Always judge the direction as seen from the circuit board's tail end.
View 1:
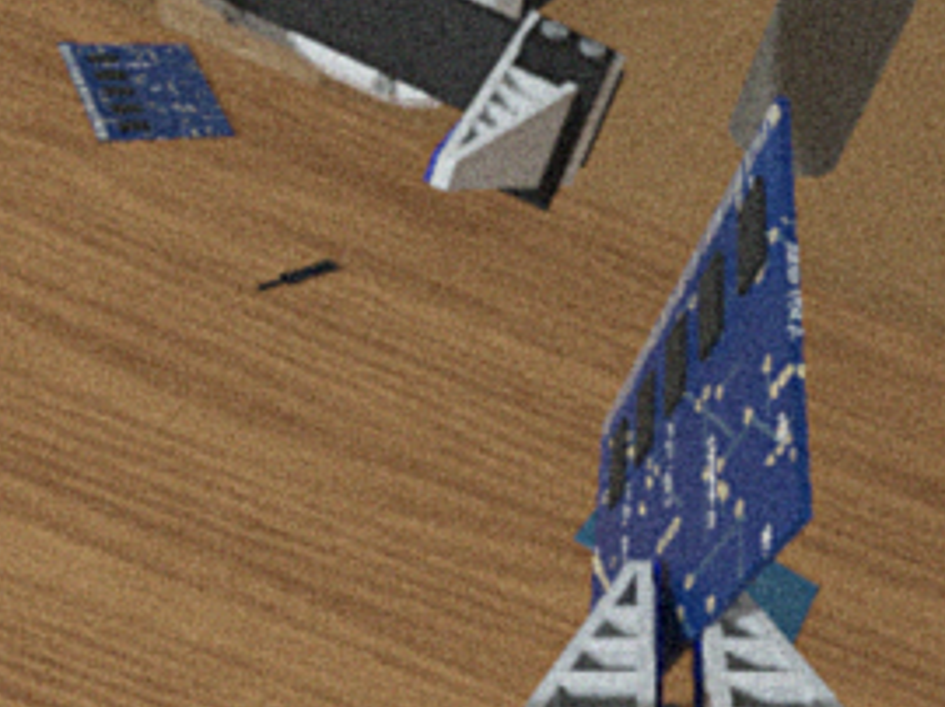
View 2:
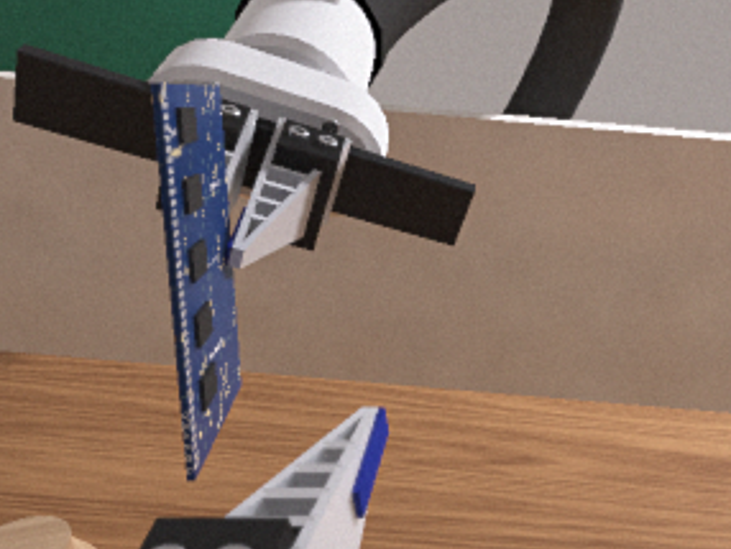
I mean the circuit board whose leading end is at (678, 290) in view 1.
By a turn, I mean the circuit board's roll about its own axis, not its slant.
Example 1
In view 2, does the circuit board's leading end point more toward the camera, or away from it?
toward
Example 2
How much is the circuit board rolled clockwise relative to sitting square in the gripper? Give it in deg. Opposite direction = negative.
17
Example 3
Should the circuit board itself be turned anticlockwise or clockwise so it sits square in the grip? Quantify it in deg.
anticlockwise, 17 degrees
